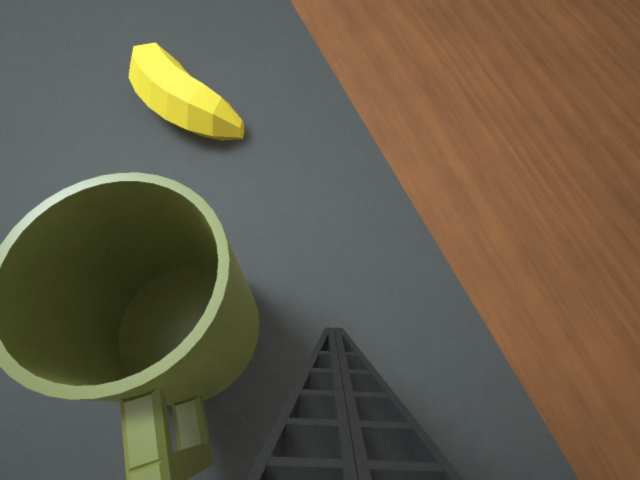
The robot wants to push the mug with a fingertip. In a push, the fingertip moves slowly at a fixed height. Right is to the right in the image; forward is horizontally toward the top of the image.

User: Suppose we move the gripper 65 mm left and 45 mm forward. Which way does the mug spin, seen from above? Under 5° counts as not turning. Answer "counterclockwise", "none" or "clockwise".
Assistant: counterclockwise

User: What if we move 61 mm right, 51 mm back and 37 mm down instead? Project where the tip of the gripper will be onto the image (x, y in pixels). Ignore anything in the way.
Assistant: (468, 470)
